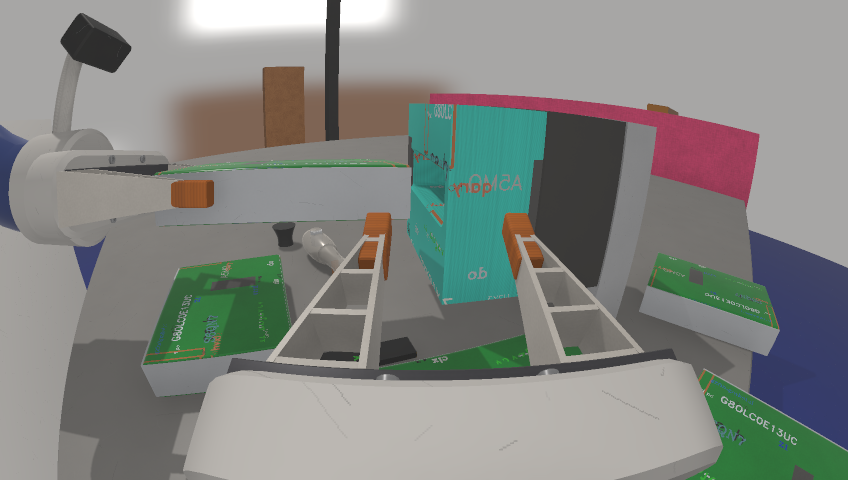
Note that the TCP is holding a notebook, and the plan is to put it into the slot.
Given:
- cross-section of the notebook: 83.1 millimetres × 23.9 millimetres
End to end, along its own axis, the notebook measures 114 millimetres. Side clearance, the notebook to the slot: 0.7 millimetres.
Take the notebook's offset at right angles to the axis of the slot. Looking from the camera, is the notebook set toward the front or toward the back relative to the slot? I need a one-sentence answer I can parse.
It is set toward the front.
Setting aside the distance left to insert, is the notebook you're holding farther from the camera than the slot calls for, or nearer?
Nearer
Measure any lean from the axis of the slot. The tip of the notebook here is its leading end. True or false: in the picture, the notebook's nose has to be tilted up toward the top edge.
True
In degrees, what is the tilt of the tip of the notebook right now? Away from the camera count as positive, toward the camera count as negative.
+3°
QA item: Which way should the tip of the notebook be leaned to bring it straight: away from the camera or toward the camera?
The tip should be leaned 3° toward the camera.
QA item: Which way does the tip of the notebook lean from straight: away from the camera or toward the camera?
The tip leans 3° away from the camera.
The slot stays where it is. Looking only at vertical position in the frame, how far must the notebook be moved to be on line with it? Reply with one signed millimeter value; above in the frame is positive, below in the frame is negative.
+1.5 mm
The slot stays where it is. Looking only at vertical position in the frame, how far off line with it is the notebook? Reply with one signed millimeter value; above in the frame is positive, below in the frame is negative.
-1.5 mm
